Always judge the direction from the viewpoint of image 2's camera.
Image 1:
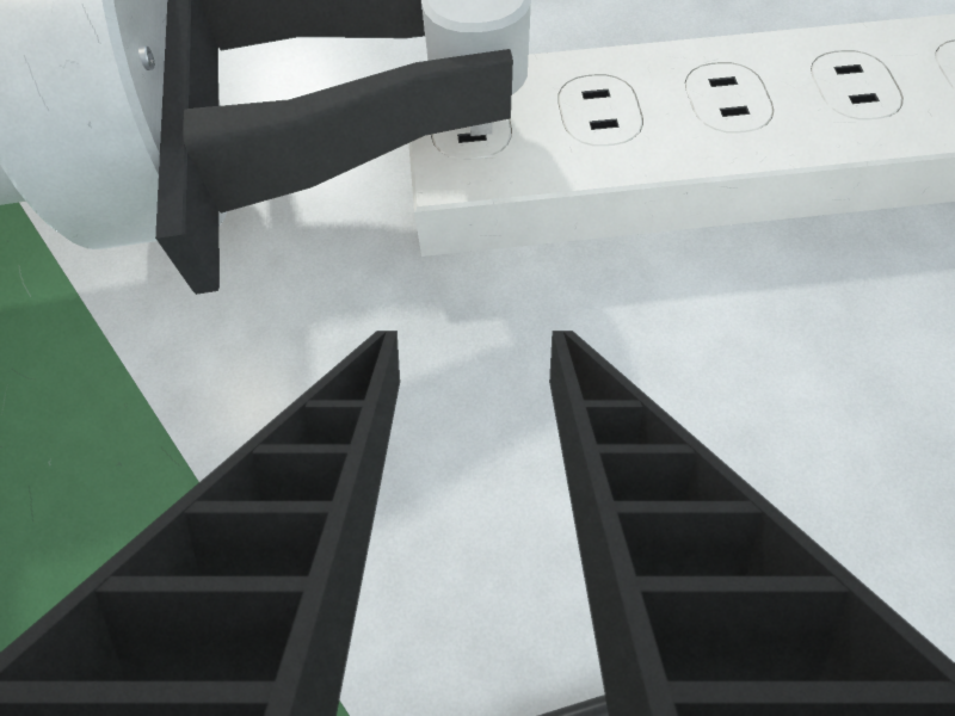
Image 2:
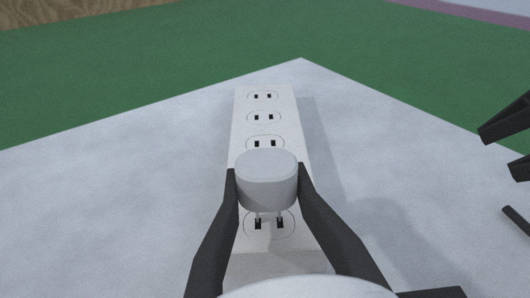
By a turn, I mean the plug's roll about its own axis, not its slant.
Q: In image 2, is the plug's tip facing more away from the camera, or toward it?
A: away

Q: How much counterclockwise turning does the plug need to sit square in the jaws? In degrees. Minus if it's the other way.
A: 4
